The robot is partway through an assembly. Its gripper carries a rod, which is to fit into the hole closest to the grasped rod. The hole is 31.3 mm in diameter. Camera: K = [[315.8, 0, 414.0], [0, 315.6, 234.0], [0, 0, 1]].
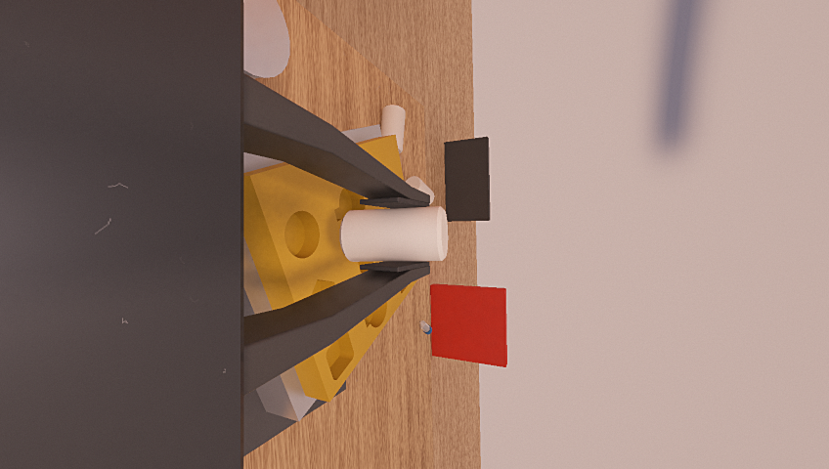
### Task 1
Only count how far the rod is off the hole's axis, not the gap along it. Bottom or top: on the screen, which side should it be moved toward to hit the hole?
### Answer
top
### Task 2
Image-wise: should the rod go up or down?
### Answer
Up
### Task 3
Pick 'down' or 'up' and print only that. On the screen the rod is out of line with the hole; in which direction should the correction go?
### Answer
up
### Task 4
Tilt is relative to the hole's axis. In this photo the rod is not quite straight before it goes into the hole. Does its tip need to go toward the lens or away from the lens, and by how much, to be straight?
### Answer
Away from the lens, 11°
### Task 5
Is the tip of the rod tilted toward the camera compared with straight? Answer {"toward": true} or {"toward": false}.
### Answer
{"toward": true}
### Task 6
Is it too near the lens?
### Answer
Yes
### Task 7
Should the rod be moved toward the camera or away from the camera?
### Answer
away from the camera
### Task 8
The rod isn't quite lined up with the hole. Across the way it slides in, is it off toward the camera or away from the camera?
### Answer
toward
